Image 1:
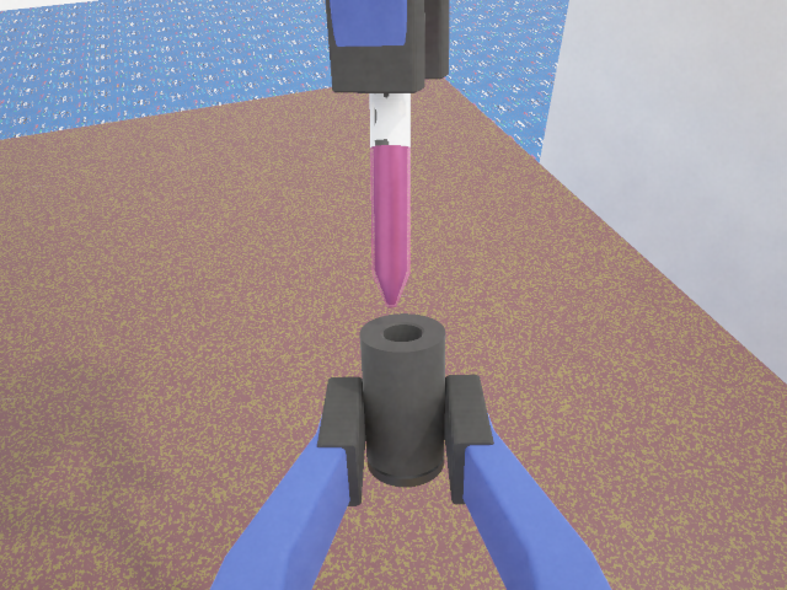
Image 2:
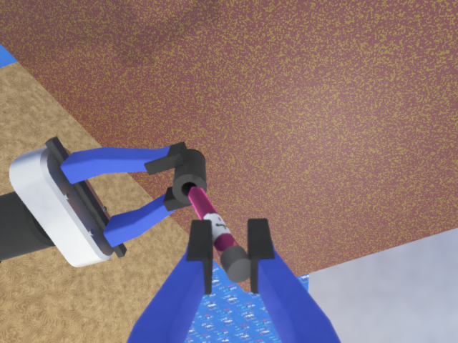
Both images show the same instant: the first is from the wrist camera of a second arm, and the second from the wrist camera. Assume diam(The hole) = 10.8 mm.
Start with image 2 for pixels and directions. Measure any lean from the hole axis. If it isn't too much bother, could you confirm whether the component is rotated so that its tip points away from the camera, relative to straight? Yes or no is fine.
Yes
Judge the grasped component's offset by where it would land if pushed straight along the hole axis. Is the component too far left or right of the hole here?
right
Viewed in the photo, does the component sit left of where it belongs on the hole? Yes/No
No
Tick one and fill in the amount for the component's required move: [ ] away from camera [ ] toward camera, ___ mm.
Away from camera, 4.1 mm
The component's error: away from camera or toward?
Toward the camera.
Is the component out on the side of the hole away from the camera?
No
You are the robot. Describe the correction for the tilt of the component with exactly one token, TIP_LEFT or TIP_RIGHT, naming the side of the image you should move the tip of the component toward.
TIP_RIGHT
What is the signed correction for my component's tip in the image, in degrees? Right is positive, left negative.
14°
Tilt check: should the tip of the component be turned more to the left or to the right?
right
